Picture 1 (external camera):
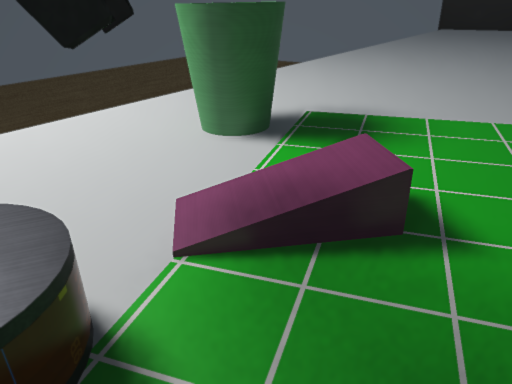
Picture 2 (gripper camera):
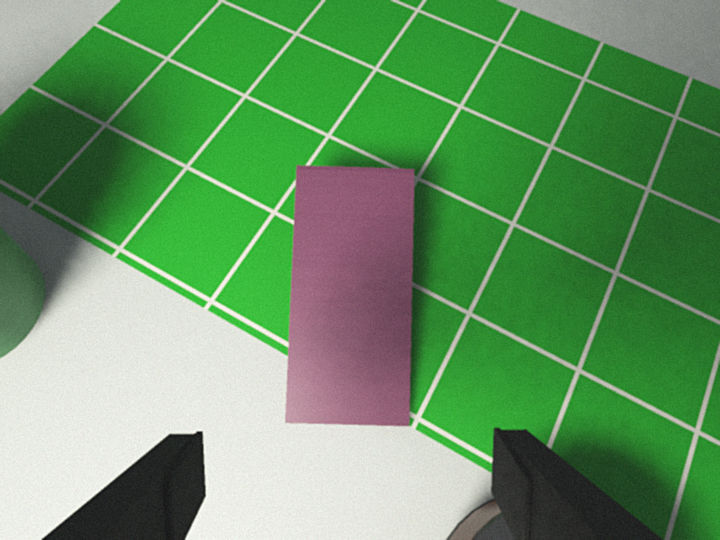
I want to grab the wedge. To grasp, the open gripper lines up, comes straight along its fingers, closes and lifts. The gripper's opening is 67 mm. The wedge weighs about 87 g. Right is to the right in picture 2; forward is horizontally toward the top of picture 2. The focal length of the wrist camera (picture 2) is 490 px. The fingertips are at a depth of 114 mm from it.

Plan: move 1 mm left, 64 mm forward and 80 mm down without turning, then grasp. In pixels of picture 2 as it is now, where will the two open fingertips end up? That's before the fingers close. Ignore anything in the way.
(269, 304) and (424, 303)

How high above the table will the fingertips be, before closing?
10 mm

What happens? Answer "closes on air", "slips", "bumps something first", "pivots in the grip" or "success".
success
